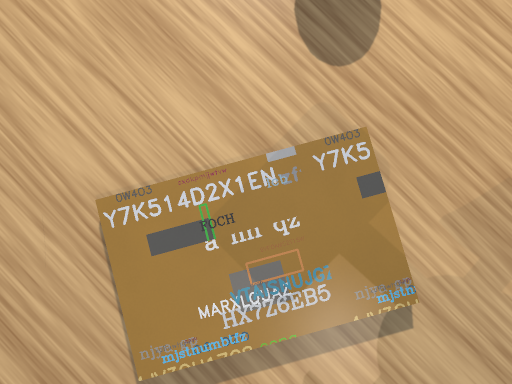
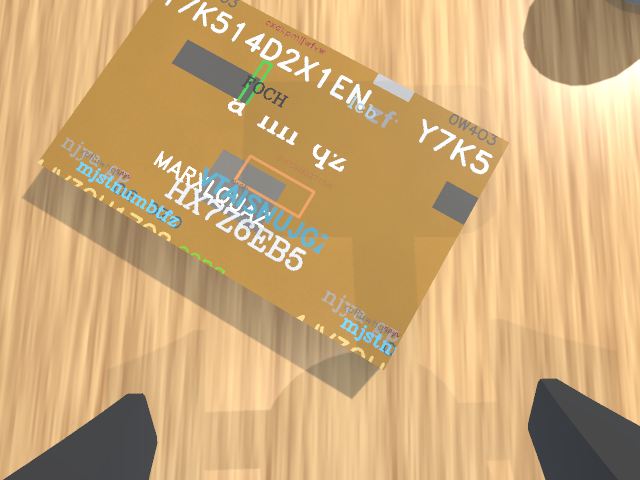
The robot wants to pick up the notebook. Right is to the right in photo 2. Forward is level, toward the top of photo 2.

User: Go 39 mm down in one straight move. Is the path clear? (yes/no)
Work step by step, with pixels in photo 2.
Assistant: Path of the gripper's tip: [341, 409] to [338, 390]
Height above the table: 49 mm to 11 mm
Nothing is in the way.
Answer: yes
